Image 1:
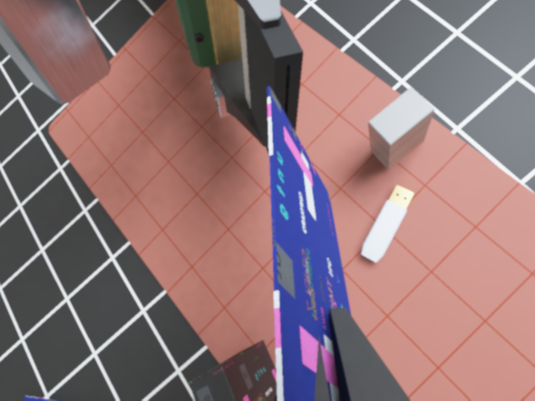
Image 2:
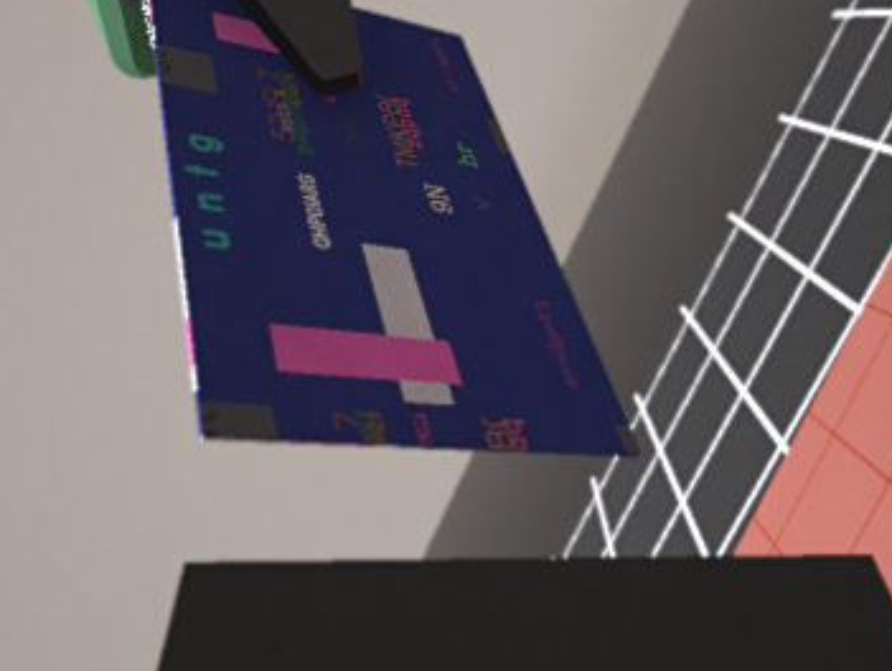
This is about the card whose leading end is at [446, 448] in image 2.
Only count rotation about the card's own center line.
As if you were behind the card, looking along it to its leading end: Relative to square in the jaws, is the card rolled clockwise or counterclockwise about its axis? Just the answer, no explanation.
counterclockwise
